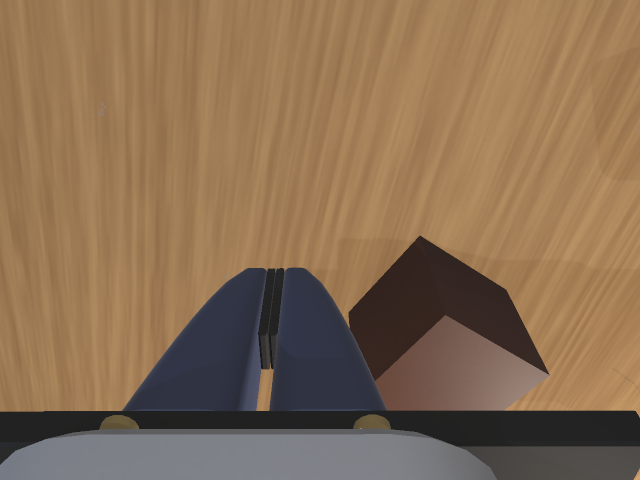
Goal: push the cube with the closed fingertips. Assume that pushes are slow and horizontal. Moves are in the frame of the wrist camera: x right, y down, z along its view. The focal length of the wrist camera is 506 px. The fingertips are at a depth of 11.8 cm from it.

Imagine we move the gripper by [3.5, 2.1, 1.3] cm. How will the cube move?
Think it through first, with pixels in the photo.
The push goes from [277, 284] to [416, 360].
In the photo, it goes mostly right.
The center of mass is at [437, 340]. Projected to the push's height, it's at [447, 376].
The push's line passes through the center of mass.
Pushing right, through the center of mass, slides it with almost no turn.
Answer: It slides along with almost no turn.

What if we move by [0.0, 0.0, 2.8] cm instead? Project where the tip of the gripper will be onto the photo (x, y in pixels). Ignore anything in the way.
[285, 276]

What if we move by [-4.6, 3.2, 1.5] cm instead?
[108, 399]
